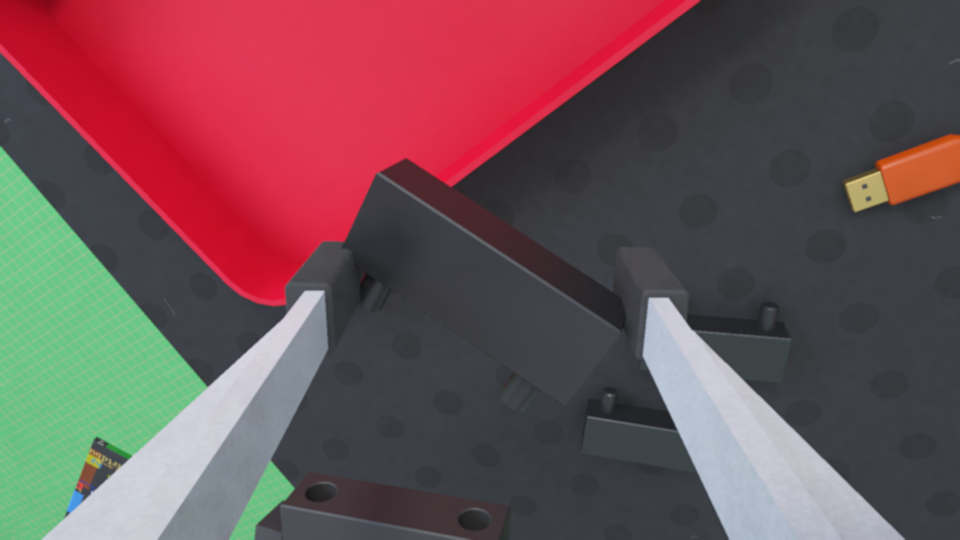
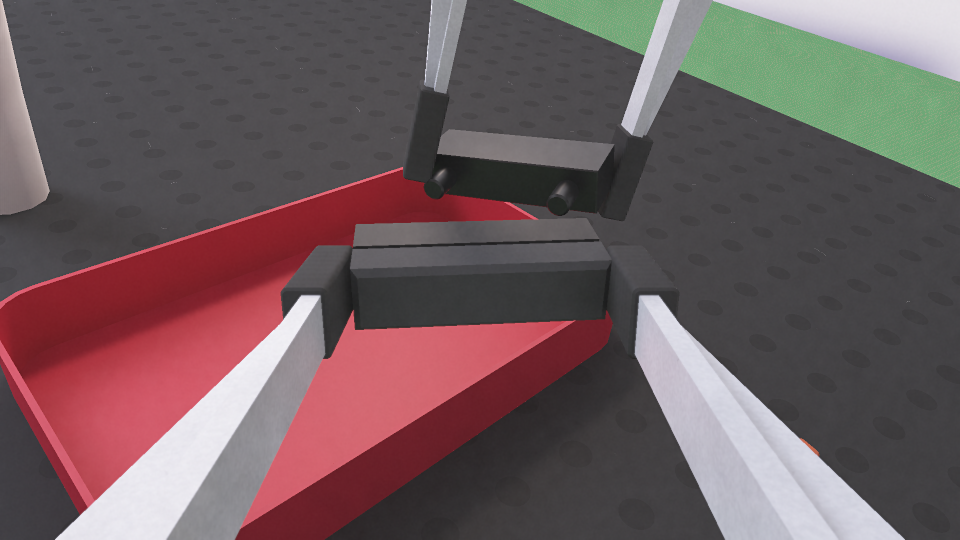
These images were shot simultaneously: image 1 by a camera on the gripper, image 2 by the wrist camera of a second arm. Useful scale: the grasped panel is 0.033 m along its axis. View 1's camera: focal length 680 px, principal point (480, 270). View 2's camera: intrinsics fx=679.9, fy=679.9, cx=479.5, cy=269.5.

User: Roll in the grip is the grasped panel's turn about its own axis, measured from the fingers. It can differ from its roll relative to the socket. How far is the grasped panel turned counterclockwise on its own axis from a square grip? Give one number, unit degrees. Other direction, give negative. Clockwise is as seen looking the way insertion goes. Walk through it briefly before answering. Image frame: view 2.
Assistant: Across its leading end, its midline runs from (423, 188) to (568, 207)
Square in the fingers, that would run from (424, 165) to (563, 231)
So it's rolled about 20° clockwise
Answer: -20

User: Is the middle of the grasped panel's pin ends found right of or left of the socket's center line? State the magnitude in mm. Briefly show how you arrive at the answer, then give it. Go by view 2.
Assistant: Leading end at (493, 197), socket at (472, 248)
Gap along the axis ≈ 40.9 mm
Pushed straight in, it lands at (513, 260)
Its miss has a component of 36.3 px right
Scale that way ≈ 4.14 px/mm
Offset = 36.3 / 4.14 = 8.8 mm
Answer: right, 8.8 mm

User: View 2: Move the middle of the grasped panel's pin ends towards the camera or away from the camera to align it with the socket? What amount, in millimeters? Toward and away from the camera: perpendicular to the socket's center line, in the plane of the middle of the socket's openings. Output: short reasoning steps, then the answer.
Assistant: View 2: leading end at (493, 197), socket at (472, 248)
View 1: leading end at (439, 351), socket at (395, 505)
Let g be the gap along the axis, d the offset away from view 2's camera, and s the offset to the right in view 2
s ≈ 8.8 mm
In view 2 it looks 13.3 mm out along the axis: 0.45 g - 0.89 d + 0.05 s = 13.3
In view 1 it looks 32.1 mm out along the axis: 0.79 g + 0.49 d - 0.37 s = 32.1
Solving: g = 40.9 mm, d = 6.2 mm
Answer: towards, 6.2 mm

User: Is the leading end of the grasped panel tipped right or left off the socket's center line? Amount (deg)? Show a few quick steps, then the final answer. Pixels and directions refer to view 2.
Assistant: Leading end at (493, 197)
30 mm back along its center line: (526, 159)
If it were straight, that would be at (481, 164)
The difference has a component of 43.7 px right
At about 3.01 px/mm, that's 43.7 / 3.01 = 14.5 mm
Its rear end leans asin(14.5 / 30) = 29° that way, so its leading end points left
Answer: left, 29°

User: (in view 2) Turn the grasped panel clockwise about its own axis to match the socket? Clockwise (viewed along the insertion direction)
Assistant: no

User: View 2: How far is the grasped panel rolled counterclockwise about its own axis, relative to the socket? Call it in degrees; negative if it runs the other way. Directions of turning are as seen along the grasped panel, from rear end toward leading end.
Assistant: -4
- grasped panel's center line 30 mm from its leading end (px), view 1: (501, 249)
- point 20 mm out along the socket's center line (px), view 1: (393, 433)
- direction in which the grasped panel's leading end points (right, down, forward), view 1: [-0.45, 0.75, 0.48]
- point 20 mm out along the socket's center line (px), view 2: (465, 215)
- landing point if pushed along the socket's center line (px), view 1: (439, 502)

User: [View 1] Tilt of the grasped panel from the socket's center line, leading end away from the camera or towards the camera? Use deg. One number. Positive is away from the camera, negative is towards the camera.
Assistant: 16

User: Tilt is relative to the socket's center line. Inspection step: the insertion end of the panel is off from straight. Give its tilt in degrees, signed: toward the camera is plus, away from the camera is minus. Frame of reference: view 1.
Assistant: -16°
